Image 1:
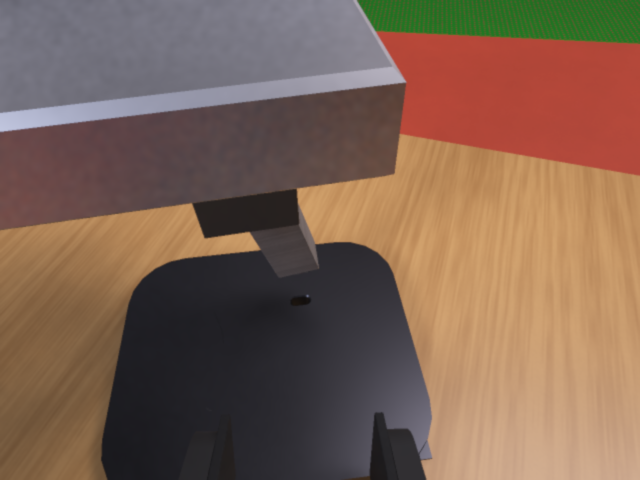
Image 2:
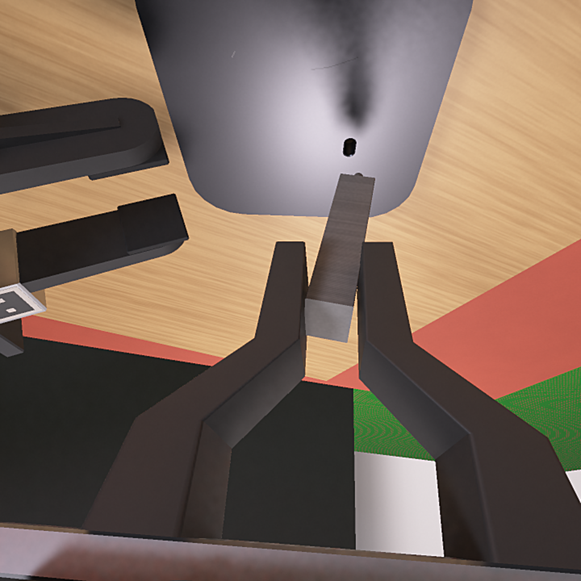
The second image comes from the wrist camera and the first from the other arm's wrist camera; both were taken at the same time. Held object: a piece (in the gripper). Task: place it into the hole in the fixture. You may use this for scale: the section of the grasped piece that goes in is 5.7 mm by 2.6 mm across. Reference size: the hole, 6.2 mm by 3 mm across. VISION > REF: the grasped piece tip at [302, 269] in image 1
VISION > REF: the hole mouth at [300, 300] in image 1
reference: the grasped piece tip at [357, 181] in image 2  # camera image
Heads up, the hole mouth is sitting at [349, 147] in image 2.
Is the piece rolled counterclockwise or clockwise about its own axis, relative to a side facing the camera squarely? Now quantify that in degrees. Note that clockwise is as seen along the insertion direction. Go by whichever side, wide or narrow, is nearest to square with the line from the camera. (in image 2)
Counterclockwise, 4°

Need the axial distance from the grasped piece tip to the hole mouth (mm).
12.1 mm

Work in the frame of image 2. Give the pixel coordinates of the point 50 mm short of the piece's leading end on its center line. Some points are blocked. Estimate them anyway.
[328, 316]

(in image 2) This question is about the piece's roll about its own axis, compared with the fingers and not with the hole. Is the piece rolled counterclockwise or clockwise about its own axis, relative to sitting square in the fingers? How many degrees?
Clockwise, 4°

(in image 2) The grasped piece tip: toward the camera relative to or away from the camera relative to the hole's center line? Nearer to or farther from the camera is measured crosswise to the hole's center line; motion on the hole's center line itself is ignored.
Away

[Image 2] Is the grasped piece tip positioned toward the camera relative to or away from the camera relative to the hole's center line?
Away

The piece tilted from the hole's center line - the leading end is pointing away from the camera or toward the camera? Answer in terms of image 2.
Away

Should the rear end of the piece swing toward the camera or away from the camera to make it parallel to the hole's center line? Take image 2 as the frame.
Away

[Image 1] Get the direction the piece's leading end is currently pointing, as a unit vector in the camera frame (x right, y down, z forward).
[0.21, 0.50, 0.84]

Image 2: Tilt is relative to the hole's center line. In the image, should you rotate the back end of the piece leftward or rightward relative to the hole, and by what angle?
Rightward, 8°

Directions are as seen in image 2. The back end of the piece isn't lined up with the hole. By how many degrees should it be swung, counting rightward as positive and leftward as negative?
+8°

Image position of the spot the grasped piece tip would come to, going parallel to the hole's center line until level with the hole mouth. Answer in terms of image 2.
[357, 152]

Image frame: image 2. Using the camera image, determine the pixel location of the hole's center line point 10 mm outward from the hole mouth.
[349, 171]

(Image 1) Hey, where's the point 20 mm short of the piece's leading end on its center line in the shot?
[283, 234]

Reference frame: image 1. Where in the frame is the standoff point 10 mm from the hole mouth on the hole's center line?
[298, 280]

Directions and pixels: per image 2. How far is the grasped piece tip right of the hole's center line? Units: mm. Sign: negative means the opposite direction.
2.2

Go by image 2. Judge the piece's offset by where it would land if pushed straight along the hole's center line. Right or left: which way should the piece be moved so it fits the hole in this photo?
left

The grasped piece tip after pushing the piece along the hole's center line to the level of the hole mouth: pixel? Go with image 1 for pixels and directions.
[304, 293]
